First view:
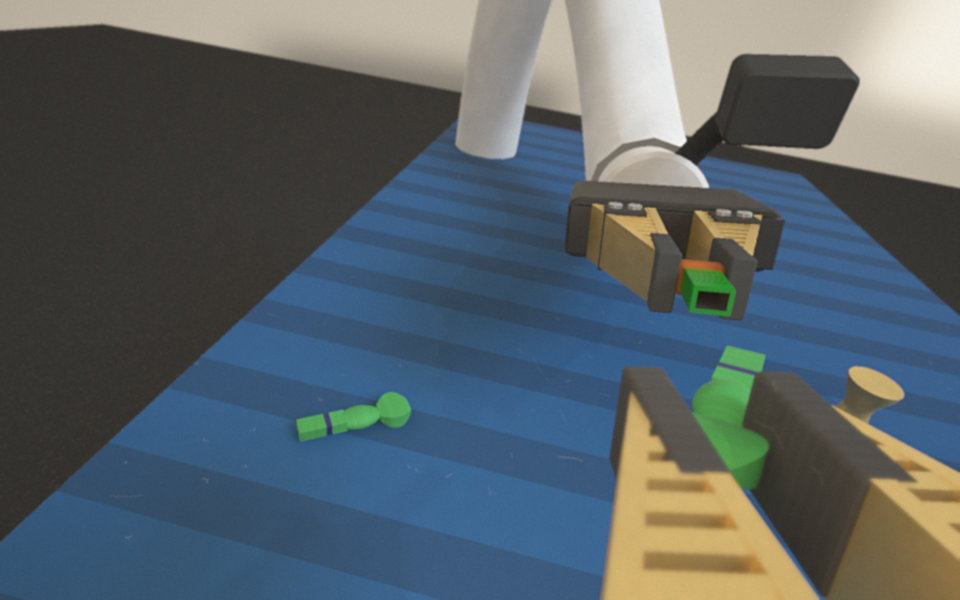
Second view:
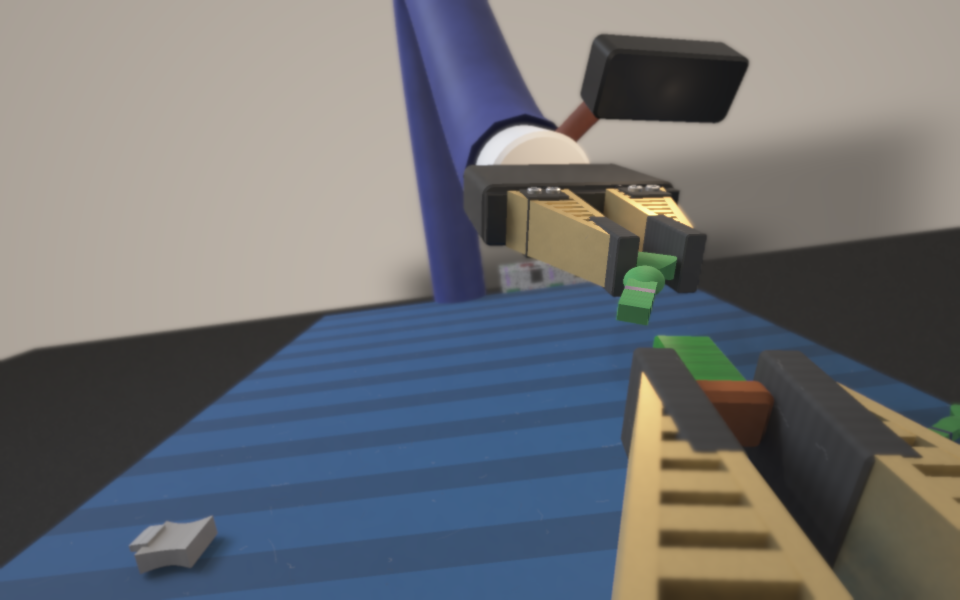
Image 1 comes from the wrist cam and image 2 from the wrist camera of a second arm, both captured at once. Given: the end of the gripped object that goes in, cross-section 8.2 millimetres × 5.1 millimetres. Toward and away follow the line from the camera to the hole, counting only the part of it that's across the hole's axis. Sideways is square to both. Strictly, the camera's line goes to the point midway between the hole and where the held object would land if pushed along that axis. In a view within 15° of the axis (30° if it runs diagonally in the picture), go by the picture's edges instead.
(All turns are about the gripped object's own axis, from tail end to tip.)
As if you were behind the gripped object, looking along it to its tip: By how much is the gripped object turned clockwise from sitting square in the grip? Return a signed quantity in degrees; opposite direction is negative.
0
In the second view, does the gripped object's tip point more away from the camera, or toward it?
toward
